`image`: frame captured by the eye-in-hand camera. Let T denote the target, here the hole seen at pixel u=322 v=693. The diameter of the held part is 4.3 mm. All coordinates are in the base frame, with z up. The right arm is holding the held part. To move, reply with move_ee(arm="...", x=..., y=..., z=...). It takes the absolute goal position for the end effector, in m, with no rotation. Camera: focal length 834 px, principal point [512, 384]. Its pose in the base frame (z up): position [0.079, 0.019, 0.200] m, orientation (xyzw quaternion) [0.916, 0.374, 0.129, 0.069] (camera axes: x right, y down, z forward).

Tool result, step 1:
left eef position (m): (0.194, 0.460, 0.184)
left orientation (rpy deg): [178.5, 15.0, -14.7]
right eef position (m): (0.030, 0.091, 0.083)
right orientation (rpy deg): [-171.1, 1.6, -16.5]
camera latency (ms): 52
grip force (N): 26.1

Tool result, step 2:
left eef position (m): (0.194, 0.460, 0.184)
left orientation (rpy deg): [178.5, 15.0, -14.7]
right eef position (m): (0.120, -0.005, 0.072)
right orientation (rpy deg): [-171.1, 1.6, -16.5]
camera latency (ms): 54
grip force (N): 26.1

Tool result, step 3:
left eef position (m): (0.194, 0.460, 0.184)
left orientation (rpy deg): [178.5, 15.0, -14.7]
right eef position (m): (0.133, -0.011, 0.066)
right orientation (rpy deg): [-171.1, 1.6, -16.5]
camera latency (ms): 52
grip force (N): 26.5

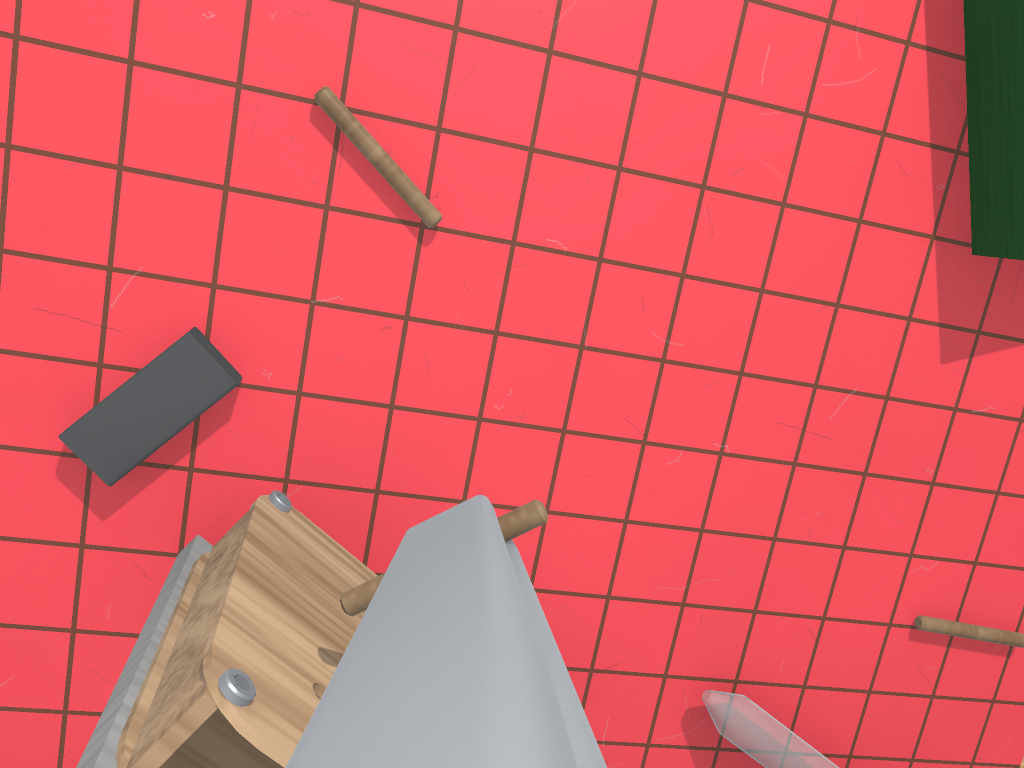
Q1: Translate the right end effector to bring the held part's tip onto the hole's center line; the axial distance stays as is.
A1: move_ee(arm="right", x=0.140, y=-0.011, z=0.069)
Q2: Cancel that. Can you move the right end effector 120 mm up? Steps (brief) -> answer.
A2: Now at (0.133, -0.011, 0.066)
Move by (0.000, 0.000, 0.120)
x: 0.133 + 0.000 = 0.133
y: -0.011 + 0.000 = -0.011
z: 0.066 + 0.120 = 0.186
Answer: move_ee(arm="right", x=0.133, y=-0.011, z=0.186)
